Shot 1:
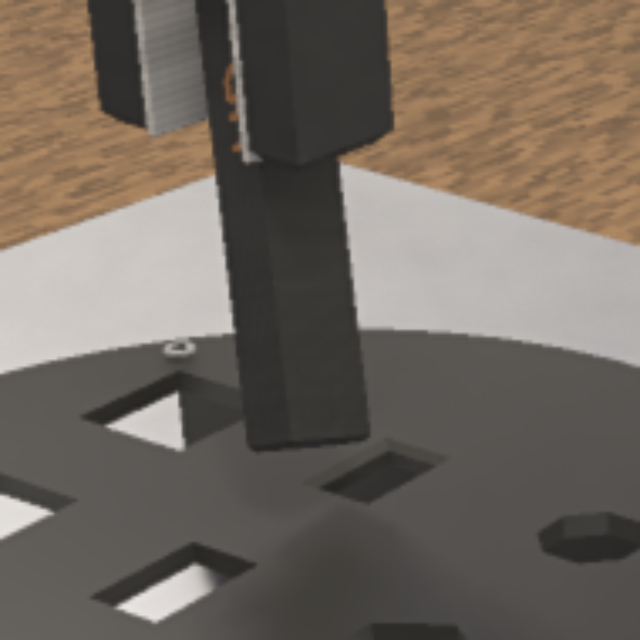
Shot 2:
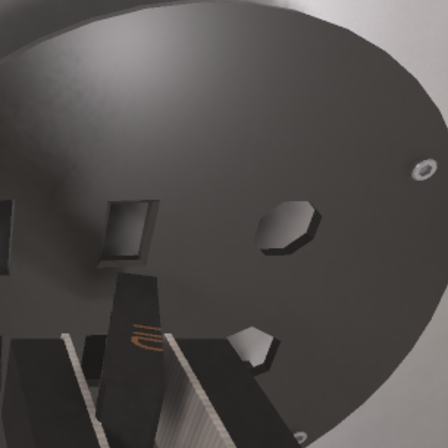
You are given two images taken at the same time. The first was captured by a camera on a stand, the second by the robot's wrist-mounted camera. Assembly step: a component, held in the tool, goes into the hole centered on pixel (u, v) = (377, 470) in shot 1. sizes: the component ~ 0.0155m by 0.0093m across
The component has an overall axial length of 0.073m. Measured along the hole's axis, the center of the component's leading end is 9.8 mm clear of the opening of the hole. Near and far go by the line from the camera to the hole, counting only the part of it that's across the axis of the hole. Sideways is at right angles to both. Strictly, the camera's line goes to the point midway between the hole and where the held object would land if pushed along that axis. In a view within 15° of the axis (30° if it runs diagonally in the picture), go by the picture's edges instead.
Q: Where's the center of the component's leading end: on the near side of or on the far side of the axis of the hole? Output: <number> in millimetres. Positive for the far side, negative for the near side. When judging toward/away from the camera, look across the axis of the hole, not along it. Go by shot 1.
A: -11.1

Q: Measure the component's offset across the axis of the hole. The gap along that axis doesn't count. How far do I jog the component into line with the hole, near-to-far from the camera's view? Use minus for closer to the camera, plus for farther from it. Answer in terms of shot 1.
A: +11.1 mm

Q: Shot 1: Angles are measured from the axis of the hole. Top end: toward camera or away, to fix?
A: toward

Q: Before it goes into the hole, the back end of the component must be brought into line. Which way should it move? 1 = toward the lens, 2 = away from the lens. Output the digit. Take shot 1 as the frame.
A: 1
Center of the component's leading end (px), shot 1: [310, 447]
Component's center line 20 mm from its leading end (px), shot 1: [294, 310]
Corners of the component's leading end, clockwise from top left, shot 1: [256, 452], [293, 447], [363, 441], [327, 446]
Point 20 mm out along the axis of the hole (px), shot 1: [368, 348]
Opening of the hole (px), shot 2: [127, 234]
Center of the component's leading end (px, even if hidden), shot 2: [131, 302]
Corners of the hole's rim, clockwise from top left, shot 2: [112, 206], [154, 204], [141, 262], [102, 263]
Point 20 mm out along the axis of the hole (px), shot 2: [152, 276]
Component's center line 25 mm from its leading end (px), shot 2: [130, 333]
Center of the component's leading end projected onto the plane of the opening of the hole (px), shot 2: [121, 282]
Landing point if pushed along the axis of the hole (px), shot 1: [315, 507]

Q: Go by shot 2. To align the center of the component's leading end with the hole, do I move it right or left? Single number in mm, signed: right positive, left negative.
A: 7.1
